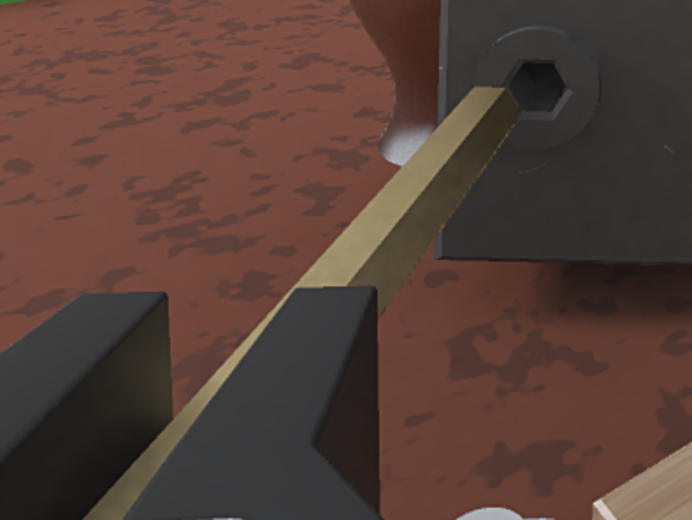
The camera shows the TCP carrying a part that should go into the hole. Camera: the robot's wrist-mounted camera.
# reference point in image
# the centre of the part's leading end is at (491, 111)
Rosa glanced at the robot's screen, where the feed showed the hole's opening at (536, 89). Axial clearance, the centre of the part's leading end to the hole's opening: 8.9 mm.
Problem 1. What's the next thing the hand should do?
Tilt the part's rear end 2 degrees right, pivoting on its leading end. Move the part 4.4 mm right. Then push it straight in.
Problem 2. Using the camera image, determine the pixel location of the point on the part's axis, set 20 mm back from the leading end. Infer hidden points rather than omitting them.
(437, 179)
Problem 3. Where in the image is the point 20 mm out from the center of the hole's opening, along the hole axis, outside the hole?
(501, 148)
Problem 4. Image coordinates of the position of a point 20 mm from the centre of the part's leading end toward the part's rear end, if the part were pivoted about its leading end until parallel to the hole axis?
(444, 179)
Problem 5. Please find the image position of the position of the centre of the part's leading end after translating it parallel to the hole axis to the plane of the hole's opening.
(507, 87)
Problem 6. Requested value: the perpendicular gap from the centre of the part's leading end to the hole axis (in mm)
4.4
